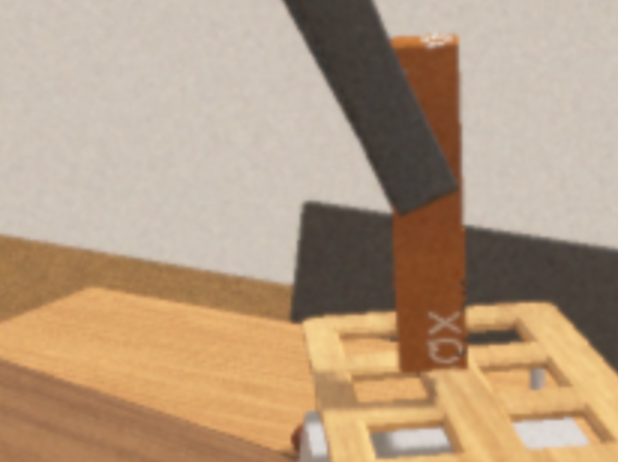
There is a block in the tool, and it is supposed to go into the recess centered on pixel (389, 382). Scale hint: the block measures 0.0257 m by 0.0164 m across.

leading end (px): [434, 357]
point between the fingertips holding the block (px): [432, 217]
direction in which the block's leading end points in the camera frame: [0.06, 0.97, 0.24]
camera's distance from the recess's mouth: 39.1 cm
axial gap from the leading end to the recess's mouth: 8.8 mm
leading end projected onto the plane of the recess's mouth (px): [435, 392]
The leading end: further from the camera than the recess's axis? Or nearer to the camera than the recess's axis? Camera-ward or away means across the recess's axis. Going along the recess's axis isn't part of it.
nearer
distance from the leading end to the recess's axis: 14.9 mm
